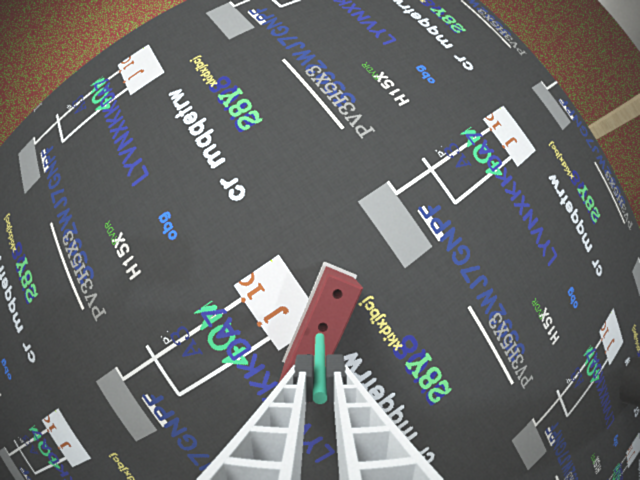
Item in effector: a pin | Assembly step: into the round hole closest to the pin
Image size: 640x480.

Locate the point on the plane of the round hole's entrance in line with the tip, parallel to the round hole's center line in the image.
(319, 328)

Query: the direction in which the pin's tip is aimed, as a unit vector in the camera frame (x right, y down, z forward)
[0.00, 0.00, 1.00]

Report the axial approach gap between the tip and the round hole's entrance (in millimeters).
16 mm

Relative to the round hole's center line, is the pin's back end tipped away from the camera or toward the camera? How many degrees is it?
0°

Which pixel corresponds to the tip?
(319, 337)

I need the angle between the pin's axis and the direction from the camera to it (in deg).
18°

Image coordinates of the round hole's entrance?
(322, 327)

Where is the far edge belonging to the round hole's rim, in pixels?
(322, 332)

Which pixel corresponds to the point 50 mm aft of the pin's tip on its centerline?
(319, 380)

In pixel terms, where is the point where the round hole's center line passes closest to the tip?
(323, 336)
